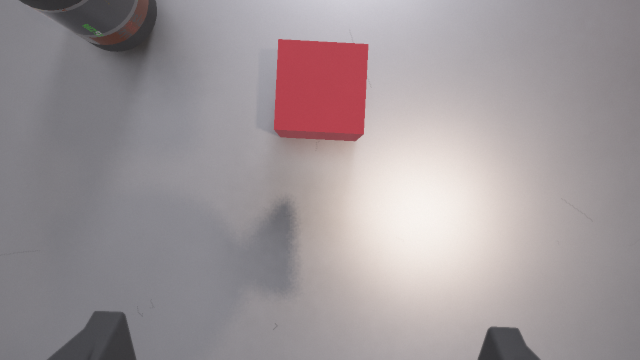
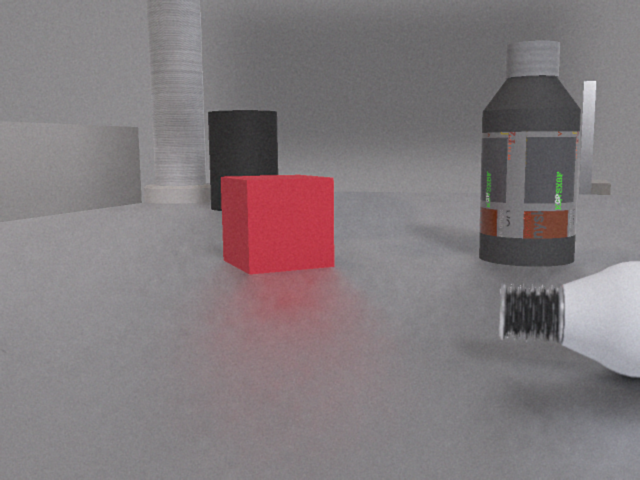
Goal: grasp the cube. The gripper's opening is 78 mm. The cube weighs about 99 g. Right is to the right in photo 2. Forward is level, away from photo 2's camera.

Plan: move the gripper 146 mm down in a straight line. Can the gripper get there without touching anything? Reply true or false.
true
